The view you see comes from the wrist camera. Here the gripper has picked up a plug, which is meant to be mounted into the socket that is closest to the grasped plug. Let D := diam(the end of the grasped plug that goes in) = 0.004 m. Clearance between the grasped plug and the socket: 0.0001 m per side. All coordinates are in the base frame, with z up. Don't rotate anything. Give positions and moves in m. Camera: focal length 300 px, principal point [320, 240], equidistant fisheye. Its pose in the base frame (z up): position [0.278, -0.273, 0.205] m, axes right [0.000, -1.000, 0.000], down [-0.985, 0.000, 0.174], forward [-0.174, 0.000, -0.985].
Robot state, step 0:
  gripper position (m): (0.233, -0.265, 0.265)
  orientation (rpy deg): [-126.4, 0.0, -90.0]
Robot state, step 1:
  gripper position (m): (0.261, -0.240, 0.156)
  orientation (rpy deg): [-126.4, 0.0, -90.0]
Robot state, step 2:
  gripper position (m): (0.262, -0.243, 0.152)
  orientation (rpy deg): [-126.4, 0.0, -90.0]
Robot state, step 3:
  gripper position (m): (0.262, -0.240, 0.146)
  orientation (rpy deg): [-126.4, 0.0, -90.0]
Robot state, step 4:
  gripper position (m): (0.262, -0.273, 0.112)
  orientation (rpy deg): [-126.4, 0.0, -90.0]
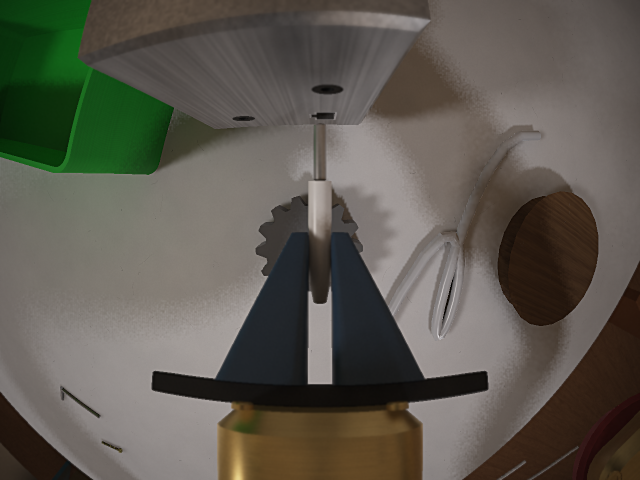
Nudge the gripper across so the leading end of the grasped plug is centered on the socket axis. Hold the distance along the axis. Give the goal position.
(0.262, -0.275, 0.116)
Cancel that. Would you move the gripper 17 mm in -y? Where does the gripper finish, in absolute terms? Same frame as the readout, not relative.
(0.262, -0.290, 0.112)
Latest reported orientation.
[-126.4, 0.0, -90.0]
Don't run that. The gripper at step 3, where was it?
(0.262, -0.240, 0.146)
